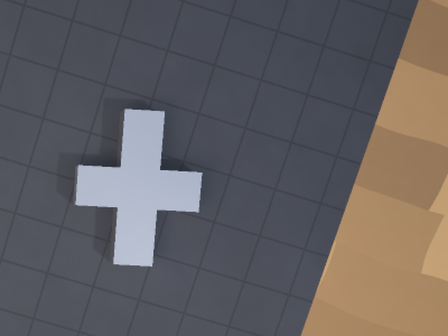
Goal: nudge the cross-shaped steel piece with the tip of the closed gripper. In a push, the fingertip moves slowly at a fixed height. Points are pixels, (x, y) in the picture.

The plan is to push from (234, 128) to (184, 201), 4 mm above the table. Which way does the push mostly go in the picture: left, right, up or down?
down

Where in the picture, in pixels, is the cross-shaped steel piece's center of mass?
(136, 188)

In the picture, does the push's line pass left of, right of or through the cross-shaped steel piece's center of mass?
Right of it

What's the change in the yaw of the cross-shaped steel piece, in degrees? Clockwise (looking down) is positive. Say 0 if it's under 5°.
22
